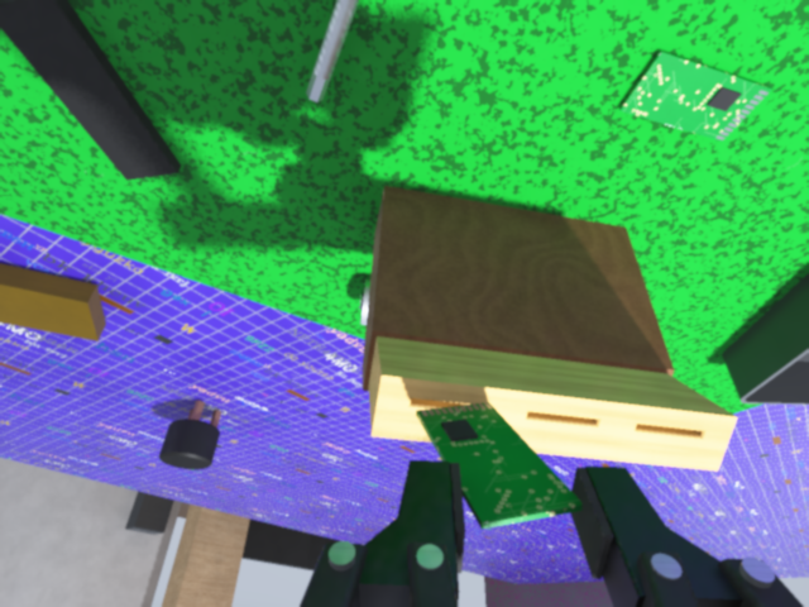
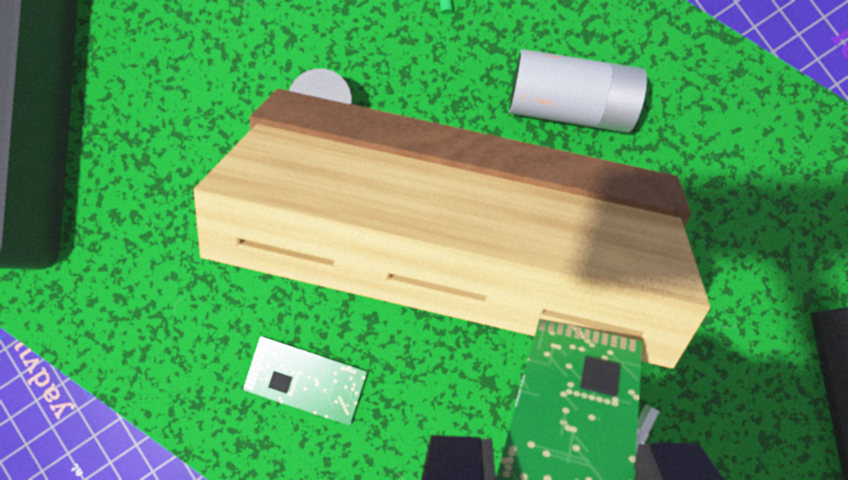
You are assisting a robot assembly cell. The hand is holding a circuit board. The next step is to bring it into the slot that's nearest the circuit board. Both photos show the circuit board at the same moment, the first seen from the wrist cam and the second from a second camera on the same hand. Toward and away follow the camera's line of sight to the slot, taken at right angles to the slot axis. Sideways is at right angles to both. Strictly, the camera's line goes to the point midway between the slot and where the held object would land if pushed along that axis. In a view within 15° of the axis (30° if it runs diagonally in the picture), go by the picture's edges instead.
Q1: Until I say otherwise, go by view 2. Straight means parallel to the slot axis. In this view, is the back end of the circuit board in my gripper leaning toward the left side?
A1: Yes
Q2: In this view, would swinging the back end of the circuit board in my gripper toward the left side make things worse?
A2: Yes
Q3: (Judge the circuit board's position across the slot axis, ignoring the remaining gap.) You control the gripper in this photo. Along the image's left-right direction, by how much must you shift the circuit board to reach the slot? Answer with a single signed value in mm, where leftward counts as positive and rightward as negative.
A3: -0.9 mm
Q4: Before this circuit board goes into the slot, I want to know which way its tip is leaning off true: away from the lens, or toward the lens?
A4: Away from the lens
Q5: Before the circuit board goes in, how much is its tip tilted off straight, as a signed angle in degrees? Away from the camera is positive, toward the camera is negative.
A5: +3°
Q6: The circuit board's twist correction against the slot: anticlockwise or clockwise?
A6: The twist correction is clockwise.
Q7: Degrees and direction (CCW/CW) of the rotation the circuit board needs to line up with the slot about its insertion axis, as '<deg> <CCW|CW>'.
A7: 9 CW
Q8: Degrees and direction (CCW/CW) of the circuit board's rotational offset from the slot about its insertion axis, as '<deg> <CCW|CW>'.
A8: 9 CCW
